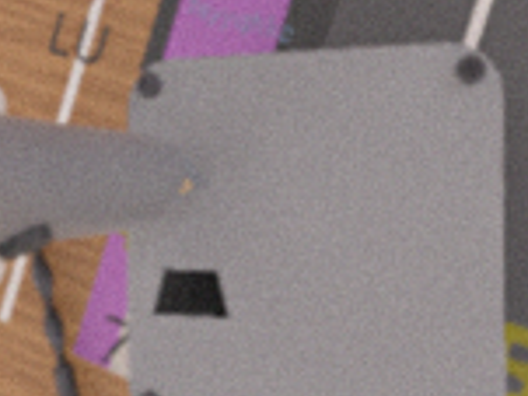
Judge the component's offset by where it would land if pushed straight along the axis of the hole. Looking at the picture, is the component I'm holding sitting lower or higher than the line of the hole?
higher

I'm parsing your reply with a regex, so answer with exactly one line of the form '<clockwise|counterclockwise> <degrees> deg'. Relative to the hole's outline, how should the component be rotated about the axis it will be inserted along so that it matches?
clockwise 26 deg

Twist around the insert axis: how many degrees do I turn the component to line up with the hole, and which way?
26°, clockwise

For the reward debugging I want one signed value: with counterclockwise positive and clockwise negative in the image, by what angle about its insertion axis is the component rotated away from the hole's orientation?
26°
